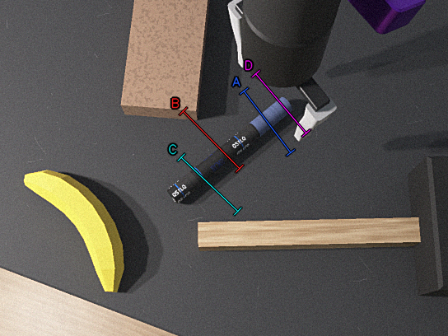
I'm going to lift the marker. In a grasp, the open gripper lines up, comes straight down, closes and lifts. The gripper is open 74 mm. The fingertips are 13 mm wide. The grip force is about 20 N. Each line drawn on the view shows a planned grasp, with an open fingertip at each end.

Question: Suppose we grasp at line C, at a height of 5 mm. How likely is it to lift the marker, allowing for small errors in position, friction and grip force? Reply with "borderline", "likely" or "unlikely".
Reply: likely
